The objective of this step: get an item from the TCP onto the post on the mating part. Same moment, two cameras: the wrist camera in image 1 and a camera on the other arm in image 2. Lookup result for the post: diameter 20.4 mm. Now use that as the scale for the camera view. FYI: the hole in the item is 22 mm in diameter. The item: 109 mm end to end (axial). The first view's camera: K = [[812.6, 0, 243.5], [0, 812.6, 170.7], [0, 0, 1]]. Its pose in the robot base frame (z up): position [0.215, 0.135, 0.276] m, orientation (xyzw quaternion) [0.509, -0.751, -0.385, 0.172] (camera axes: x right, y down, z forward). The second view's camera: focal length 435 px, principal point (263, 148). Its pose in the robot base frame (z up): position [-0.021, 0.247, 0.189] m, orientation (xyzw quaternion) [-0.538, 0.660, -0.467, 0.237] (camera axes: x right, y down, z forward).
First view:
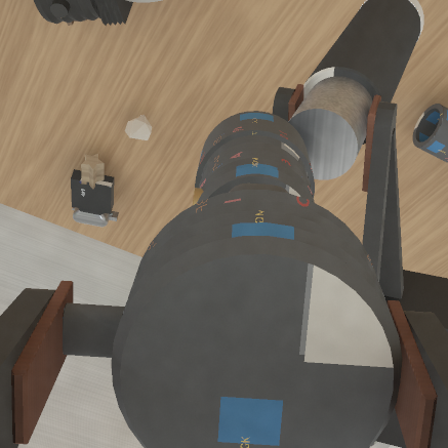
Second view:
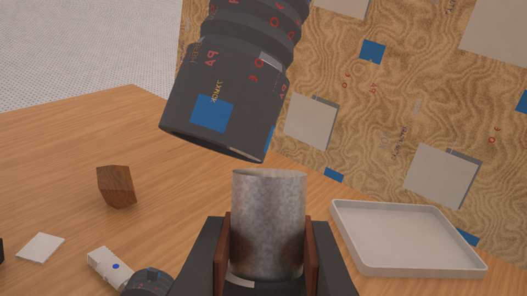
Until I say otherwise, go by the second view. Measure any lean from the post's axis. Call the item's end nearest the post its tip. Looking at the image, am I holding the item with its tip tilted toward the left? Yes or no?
Yes
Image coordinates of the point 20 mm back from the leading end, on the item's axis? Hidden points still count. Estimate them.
(236, 75)
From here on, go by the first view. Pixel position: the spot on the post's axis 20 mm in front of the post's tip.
(301, 176)
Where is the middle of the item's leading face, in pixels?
(254, 163)
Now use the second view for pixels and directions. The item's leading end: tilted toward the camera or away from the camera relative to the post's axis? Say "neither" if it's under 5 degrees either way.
Toward
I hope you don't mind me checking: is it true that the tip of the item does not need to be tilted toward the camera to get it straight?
Yes
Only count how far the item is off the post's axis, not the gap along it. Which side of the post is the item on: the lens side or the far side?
the lens side
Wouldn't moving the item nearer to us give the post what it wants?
No
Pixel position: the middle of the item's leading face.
(210, 146)
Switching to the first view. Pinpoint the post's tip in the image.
(319, 144)
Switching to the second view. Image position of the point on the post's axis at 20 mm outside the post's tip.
(272, 98)
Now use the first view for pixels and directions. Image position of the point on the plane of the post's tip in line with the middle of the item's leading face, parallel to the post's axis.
(261, 153)
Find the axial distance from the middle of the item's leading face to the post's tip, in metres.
0.0068
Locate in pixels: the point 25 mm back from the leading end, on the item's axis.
(254, 192)
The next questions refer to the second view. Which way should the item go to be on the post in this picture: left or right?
right
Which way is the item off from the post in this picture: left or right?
left
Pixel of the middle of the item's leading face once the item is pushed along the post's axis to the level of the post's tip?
(209, 172)
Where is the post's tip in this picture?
(269, 172)
